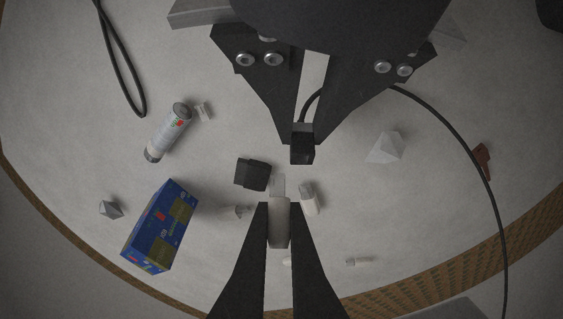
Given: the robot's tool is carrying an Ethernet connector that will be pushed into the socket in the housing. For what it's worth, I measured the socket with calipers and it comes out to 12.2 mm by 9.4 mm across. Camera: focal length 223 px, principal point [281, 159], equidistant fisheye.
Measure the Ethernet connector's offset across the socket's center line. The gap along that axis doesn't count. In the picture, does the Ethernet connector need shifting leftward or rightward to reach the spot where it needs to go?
It needs shifting rightward.
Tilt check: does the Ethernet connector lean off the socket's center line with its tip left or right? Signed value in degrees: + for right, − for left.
0
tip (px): [279, 176]
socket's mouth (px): [302, 160]
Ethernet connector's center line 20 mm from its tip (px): [279, 208]
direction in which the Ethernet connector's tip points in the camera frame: [0.01, -0.90, 0.44]
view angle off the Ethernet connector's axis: 68°
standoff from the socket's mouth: 11.5 mm
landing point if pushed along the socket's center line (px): [279, 159]
